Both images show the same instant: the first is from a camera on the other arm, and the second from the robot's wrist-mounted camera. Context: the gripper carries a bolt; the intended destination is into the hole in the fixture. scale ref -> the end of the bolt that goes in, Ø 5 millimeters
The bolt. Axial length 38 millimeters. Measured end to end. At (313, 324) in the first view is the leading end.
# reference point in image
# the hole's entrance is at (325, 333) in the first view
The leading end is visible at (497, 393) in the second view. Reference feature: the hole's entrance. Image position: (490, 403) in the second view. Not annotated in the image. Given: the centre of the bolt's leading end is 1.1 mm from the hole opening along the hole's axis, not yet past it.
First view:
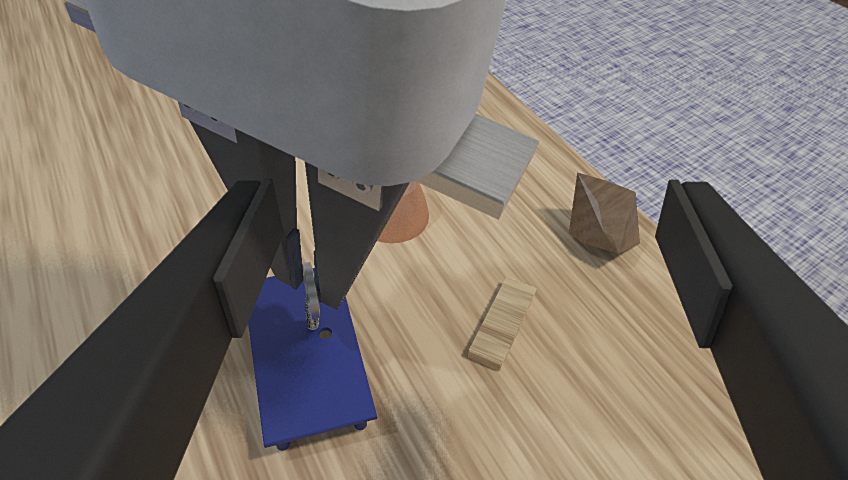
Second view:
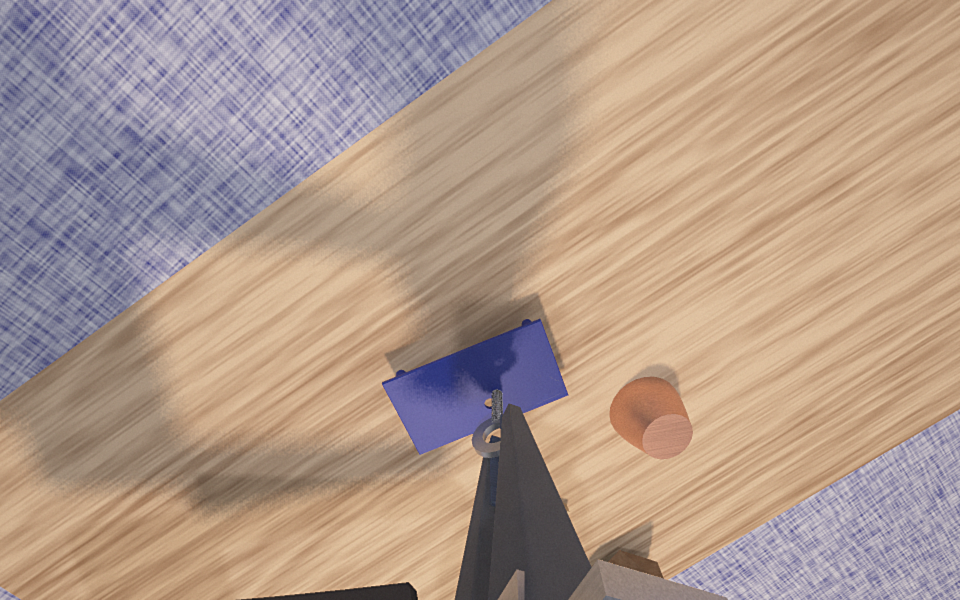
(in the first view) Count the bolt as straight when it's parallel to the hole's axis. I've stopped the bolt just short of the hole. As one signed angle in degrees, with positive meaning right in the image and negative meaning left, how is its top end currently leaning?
3°

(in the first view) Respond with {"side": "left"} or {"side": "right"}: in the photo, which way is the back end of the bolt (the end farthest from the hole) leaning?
{"side": "right"}

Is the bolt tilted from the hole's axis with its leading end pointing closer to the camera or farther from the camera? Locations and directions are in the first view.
Farther

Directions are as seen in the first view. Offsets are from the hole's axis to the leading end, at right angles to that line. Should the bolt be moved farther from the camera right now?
No

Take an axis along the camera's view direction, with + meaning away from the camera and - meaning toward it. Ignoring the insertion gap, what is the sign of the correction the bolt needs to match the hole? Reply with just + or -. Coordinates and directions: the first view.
-

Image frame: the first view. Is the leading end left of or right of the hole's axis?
Left
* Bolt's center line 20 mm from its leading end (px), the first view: (311, 300)
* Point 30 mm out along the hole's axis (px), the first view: (318, 286)
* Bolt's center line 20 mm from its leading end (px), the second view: (497, 422)
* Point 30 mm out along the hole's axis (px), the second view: (499, 444)
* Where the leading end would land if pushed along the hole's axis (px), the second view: (496, 392)
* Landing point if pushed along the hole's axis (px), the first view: (313, 326)

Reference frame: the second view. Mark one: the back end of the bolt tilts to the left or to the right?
left

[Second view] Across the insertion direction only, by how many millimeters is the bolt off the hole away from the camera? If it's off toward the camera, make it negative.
-4.6 mm
